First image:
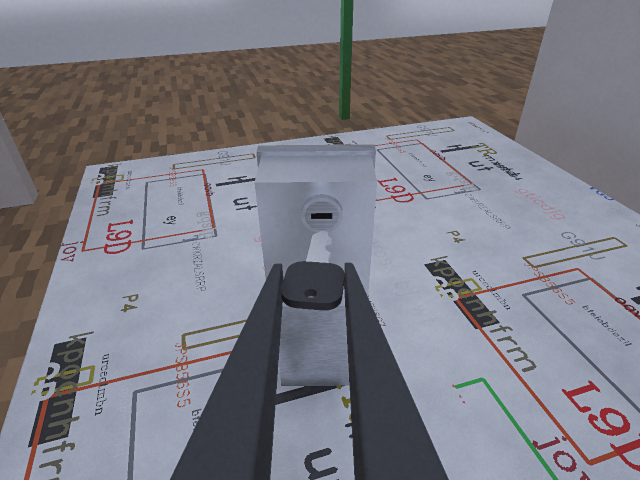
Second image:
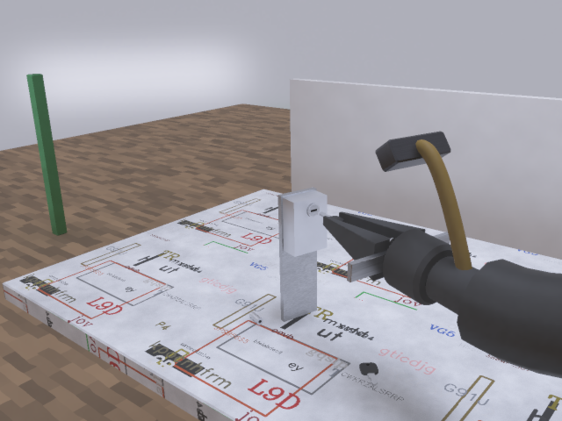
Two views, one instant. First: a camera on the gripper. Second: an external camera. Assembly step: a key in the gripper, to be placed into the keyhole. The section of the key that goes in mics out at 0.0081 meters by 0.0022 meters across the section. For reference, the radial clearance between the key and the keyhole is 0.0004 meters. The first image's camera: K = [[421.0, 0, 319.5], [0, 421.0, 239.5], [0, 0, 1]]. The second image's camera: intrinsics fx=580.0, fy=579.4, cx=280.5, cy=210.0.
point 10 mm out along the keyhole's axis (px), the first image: (321,229)
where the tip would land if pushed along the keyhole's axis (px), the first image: (323,214)
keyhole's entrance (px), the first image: (321,216)
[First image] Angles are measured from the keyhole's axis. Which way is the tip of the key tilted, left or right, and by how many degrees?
Right, 7 degrees
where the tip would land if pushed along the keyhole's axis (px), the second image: (314,209)
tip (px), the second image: (321,212)
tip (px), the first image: (324,233)
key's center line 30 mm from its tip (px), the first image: (313,285)
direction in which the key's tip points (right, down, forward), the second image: [-0.43, -0.29, 0.86]
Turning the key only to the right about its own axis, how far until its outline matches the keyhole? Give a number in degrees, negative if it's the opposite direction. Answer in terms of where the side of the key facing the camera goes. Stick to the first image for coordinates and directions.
0
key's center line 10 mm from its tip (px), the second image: (325,215)
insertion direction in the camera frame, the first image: [0.00, -0.59, 0.81]
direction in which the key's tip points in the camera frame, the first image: [0.13, -0.59, 0.80]
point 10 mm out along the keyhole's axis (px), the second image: (318,212)
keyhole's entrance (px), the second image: (313,210)
